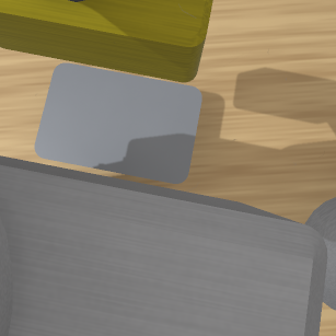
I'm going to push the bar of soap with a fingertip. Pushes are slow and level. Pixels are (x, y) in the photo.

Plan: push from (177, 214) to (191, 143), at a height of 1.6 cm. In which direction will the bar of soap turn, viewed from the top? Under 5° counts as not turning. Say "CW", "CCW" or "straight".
CCW
